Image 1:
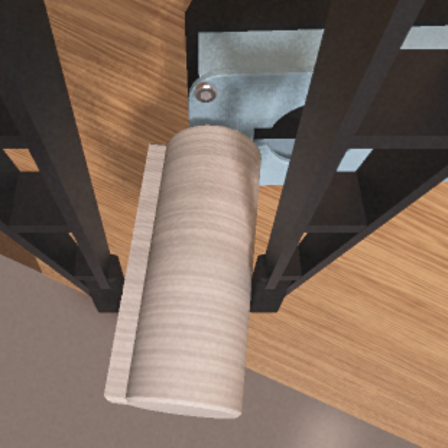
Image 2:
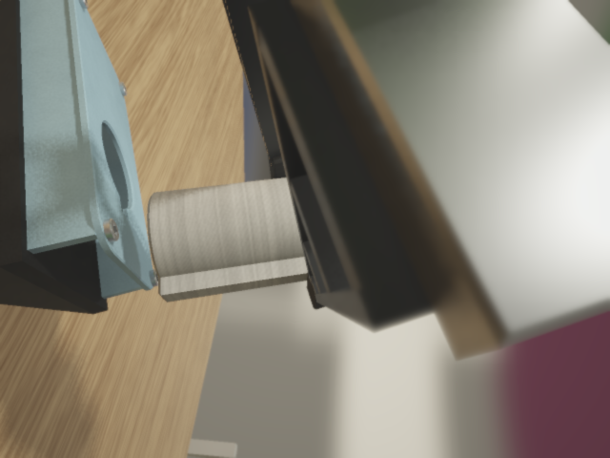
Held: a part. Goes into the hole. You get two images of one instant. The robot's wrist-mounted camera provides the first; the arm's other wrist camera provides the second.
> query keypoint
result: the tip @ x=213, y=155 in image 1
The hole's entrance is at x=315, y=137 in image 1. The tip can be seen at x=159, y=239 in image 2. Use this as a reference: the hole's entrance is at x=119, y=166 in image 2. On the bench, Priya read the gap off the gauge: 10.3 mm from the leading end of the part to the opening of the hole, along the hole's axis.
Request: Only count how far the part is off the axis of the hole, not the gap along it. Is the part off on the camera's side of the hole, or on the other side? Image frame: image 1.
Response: the camera's side

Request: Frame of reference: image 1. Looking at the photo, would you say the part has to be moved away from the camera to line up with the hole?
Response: Yes

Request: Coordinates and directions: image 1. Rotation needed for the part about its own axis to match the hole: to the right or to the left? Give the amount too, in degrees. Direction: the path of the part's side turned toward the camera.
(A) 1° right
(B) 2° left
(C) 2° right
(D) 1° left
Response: B

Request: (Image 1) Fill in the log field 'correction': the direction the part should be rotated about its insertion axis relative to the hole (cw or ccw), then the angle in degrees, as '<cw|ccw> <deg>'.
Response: ccw 2

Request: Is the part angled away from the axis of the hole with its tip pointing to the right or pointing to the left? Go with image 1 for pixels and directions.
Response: Right

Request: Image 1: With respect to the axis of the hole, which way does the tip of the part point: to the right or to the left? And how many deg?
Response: 7° right

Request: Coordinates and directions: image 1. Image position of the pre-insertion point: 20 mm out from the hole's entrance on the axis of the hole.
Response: x=322, y=187

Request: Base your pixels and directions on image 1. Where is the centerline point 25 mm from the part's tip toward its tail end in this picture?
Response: x=205, y=222

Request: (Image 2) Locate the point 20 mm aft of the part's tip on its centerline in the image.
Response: x=219, y=231

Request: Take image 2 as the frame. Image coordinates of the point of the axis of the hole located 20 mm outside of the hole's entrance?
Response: x=173, y=155

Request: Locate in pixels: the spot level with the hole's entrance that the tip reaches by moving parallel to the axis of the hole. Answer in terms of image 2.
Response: x=127, y=246

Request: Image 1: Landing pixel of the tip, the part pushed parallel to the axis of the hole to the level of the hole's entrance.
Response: x=212, y=130
